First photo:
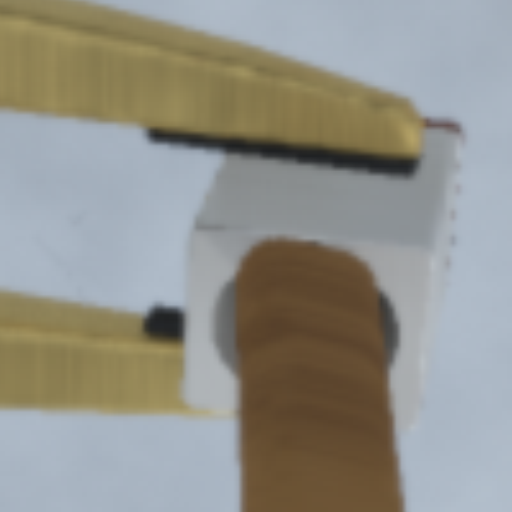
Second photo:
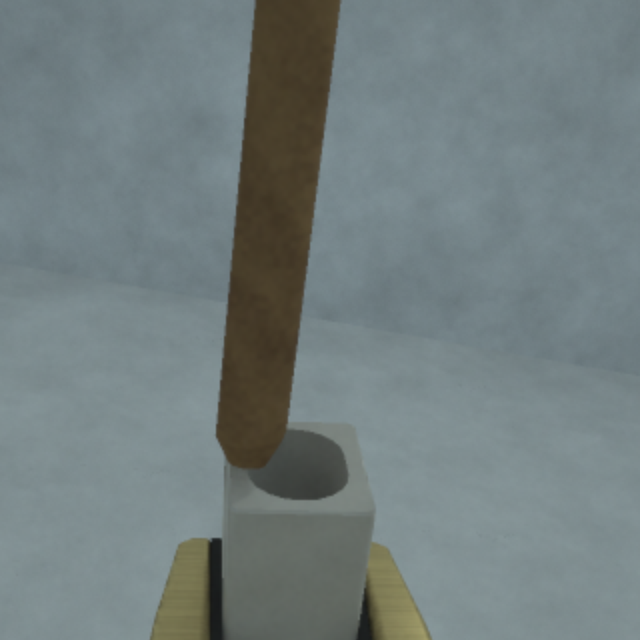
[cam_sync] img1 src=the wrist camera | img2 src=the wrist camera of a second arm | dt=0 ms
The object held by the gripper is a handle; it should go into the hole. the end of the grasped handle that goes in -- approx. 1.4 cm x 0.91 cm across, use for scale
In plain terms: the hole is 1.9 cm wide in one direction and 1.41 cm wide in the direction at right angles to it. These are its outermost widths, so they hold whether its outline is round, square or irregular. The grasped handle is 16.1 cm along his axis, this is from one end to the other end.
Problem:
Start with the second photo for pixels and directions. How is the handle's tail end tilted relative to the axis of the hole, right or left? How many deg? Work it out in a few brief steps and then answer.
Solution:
Leading end at (248, 457)
50 mm back along its center line: (292, 60)
If it were straight, that would be at (271, 64)
The difference has a component of 19.4 px right
At about 8.87 px/mm, that's 19.4 / 8.87 = 2.2 mm
Its tail end leans asin(2.2 / 50) = 3° that way, so its leading end points left
So: Right, 3°

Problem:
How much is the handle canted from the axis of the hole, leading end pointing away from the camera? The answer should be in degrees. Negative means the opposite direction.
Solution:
-10

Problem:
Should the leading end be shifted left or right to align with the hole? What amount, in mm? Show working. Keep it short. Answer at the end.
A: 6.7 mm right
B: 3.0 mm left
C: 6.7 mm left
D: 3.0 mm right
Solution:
Leading end at (248, 457), hole at (296, 462)
Gap along the axis ≈ 0.8 mm
Pushed straight in, it lands at (248, 462)
Its miss has a component of 47.8 px left
Scale that way ≈ 7.13 px/mm
Offset = 47.8 / 7.13 = 6.7 mm
So: A

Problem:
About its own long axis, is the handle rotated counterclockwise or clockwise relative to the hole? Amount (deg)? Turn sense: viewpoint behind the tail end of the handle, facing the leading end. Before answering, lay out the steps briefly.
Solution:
Across its leading end, its midline runs from (229, 454) to (267, 460)
Matched to the hole, that would run from (229, 456) to (268, 459)
So it's rolled about 13° clockwise
So: Clockwise, 13°
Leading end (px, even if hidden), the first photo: (305, 269)
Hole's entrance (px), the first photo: (304, 331)
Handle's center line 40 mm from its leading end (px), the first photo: (320, 472)
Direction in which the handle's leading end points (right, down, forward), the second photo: [-0.09, 0.90, 0.43]
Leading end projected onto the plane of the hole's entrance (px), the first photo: (306, 266)

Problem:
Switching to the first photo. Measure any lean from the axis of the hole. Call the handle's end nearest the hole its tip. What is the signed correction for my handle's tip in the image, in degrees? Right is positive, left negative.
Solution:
10°

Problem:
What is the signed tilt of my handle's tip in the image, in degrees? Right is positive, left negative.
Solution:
-10°
